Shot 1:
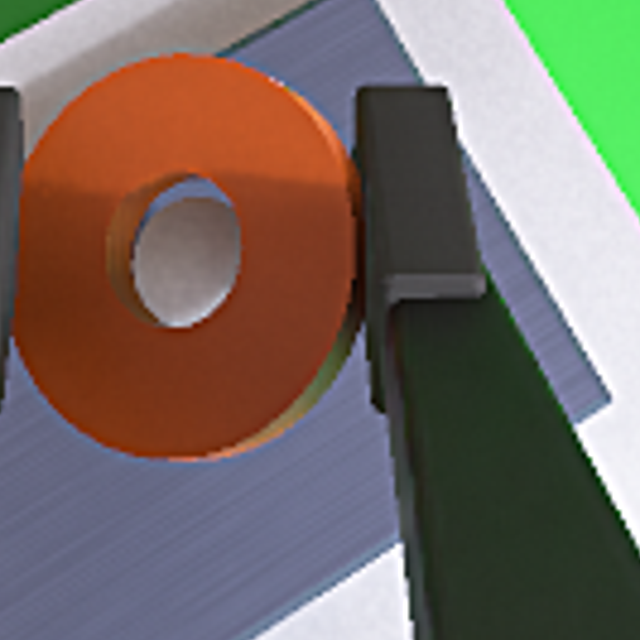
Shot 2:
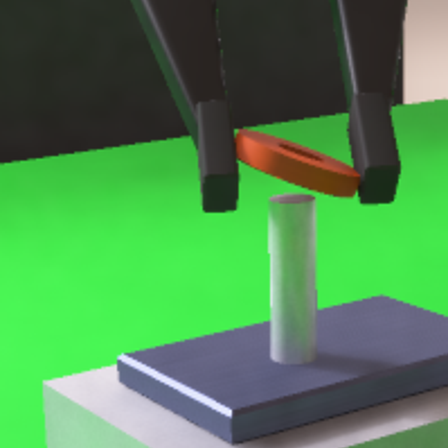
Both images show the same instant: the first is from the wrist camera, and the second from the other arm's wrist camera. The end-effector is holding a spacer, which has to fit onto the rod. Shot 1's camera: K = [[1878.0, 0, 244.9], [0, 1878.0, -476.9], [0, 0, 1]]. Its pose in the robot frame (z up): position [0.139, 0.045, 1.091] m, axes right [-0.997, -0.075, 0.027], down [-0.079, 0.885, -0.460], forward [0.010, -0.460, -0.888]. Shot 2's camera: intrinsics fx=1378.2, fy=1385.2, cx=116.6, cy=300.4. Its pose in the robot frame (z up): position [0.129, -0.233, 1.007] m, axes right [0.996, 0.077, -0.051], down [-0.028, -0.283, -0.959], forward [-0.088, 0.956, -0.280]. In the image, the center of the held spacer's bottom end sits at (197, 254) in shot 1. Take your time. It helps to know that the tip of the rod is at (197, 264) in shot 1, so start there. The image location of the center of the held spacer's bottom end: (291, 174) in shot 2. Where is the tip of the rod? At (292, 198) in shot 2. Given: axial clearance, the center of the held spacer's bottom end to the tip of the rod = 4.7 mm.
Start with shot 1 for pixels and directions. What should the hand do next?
Swing the spacer's upper end 22° to the right, pivoting on its leading end. Then push it straight on.
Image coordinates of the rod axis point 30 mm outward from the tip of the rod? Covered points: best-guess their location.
(200, 206)
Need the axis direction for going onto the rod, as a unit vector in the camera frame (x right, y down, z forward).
[-0.03, 0.46, 0.89]
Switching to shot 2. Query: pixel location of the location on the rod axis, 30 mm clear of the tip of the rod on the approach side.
(289, 41)
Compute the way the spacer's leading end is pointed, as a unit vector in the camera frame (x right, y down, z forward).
[-0.32, 0.91, 0.25]
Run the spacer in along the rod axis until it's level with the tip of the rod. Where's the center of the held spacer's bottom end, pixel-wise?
(292, 198)
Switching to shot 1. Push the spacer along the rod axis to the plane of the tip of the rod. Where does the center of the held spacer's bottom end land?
(197, 262)
